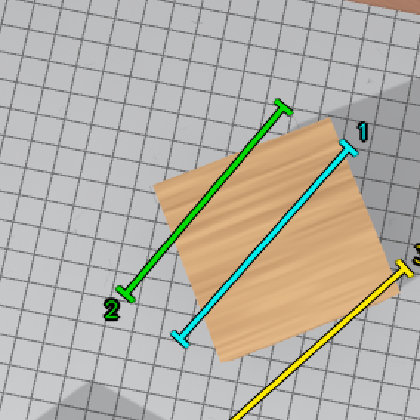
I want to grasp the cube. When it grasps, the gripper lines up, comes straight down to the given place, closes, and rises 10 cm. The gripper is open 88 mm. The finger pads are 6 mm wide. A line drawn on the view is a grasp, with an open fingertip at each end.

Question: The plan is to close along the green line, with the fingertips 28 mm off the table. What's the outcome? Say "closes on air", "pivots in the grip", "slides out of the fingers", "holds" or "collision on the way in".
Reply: slides out of the fingers
